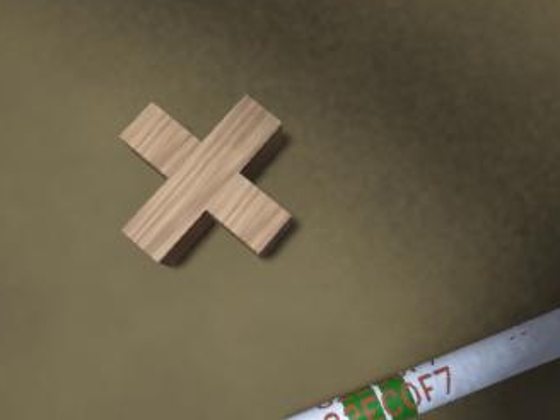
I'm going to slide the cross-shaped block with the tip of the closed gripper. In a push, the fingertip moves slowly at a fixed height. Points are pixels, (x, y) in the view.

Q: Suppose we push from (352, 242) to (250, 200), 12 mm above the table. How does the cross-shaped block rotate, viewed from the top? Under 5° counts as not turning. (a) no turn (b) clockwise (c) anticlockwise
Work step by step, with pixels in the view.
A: In the view, it goes mostly left.
The center of mass is at (208, 183).
The push's line passes through the center of mass.
Pushing left, through the center of mass, slides it with almost no turn.
Answer: a
